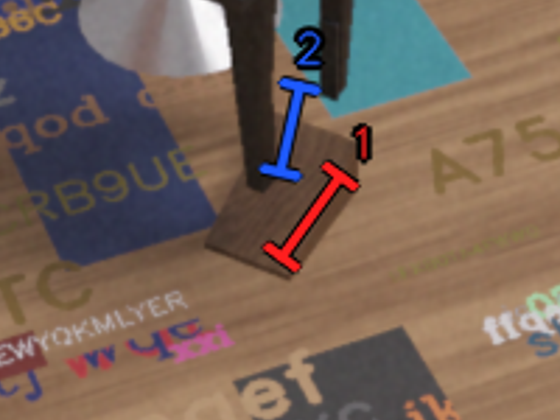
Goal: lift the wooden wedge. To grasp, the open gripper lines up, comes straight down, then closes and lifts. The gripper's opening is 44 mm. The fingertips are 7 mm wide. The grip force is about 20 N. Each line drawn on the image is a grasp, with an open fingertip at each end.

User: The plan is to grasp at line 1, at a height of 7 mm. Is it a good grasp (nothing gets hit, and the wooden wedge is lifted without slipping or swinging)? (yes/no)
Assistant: no
